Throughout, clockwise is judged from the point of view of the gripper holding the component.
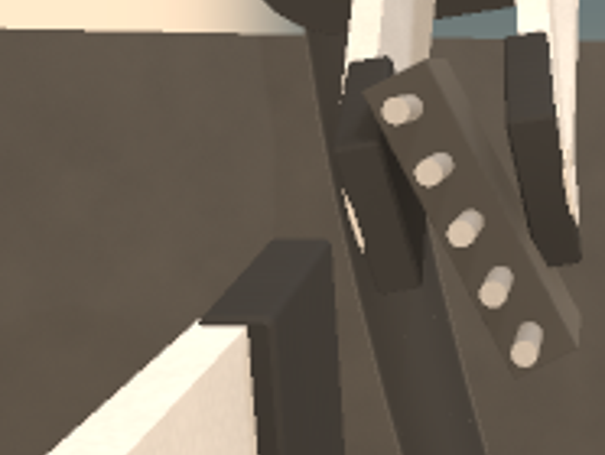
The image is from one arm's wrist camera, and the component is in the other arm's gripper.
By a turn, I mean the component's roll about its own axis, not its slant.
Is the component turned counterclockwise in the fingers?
No

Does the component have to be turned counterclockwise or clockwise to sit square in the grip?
Counterclockwise
